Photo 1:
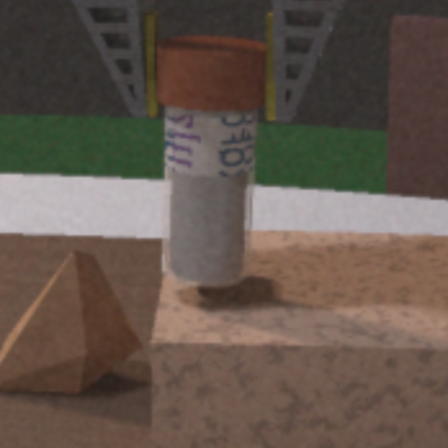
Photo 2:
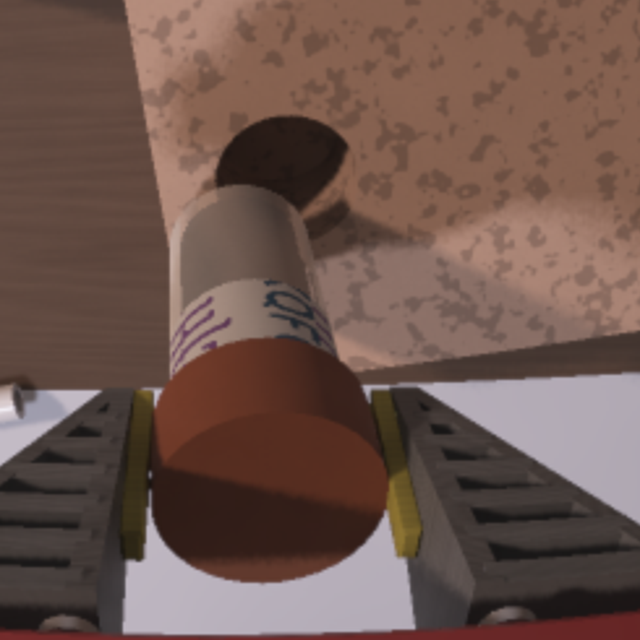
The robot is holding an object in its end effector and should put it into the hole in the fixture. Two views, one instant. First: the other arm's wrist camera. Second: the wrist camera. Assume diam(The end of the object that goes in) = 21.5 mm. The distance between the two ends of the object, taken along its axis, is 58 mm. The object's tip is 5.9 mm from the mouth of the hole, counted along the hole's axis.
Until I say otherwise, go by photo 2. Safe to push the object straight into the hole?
Not yet. Swing the object's rear end 2° left, pivoting on its tip. Shift the object 8.5 mm right and 6.9 mm toward the camera. Then guide it straight in.
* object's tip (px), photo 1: (205, 274)
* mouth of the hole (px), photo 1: (241, 289)
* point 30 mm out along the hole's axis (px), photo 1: (241, 174)
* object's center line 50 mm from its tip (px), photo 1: (211, 77)
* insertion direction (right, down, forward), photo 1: [0.04, 0.87, 0.50]
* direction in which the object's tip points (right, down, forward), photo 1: [0.01, 0.86, 0.51]
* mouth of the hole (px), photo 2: (287, 182)
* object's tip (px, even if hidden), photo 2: (238, 244)
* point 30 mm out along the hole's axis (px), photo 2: (302, 278)
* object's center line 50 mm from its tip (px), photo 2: (265, 457)
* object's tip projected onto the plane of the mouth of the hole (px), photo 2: (237, 226)
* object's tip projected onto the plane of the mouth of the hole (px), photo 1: (205, 297)
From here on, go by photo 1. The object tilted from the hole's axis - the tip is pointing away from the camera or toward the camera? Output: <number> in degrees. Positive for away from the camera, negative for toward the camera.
1
